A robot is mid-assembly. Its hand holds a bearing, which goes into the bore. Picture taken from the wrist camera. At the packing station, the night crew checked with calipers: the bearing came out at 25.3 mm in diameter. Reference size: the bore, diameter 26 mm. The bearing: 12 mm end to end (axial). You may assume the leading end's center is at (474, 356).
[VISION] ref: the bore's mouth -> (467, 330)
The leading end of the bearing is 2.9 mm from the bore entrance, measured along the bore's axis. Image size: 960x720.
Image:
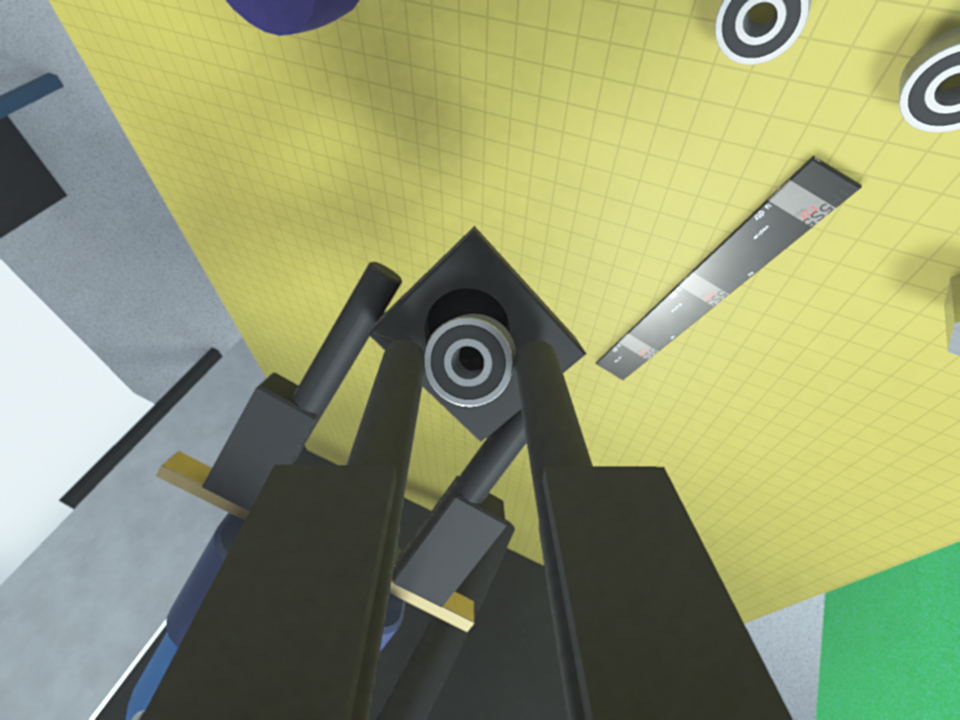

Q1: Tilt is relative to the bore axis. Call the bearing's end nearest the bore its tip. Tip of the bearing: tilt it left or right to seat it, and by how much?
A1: Left by 9.2°
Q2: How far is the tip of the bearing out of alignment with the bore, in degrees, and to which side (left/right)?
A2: 9.2 degrees, right
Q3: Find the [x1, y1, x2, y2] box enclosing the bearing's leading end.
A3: [433, 314, 516, 396]
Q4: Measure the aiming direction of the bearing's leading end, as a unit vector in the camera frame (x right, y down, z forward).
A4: [0.16, -0.18, 0.97]
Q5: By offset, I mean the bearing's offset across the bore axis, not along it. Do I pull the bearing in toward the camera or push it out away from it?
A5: Pull it in toward the camera, 7.0 mm.
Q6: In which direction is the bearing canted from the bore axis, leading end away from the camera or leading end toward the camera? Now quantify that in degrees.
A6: 8.6° away
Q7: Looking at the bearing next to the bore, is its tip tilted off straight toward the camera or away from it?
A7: Its tip is tilted off away from the camera.
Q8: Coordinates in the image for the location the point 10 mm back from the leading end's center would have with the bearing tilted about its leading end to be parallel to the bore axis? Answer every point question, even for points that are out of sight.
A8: (474, 367)
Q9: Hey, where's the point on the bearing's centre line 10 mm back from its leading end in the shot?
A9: (468, 361)
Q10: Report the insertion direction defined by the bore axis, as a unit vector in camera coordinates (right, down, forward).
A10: [0.01, -0.33, 0.94]
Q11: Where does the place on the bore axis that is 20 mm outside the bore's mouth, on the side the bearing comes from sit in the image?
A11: (465, 350)
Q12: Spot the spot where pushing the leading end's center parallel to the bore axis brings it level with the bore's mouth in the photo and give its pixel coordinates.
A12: (474, 353)
